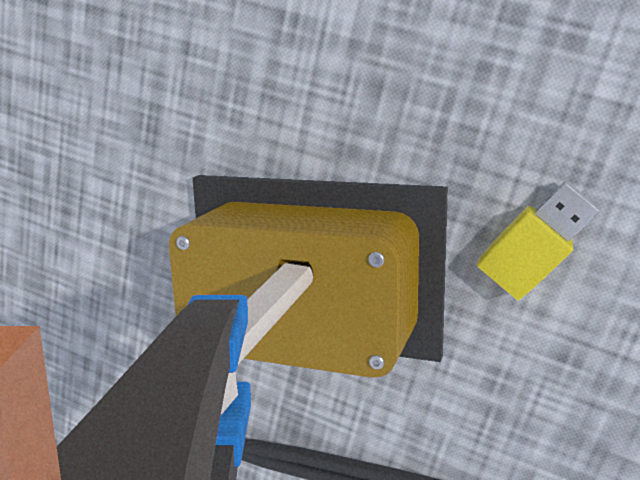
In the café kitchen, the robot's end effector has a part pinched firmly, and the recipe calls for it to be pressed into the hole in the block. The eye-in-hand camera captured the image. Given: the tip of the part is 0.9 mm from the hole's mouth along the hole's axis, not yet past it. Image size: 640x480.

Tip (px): (297, 273)
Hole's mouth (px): (294, 272)
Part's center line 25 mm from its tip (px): (254, 318)
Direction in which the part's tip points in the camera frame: [0.40, -0.40, 0.82]
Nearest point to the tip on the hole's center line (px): (293, 273)
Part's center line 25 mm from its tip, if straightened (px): (260, 307)
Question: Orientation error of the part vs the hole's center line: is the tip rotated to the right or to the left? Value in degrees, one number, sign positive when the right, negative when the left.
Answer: 4
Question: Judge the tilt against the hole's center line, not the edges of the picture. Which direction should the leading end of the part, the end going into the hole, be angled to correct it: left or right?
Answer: left
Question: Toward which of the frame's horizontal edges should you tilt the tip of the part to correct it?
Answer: Toward the bottom edge
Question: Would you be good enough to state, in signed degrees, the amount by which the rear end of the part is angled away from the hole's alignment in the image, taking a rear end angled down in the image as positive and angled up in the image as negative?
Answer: +8°
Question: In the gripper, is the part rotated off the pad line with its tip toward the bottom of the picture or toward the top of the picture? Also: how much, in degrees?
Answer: Up, 8 degrees
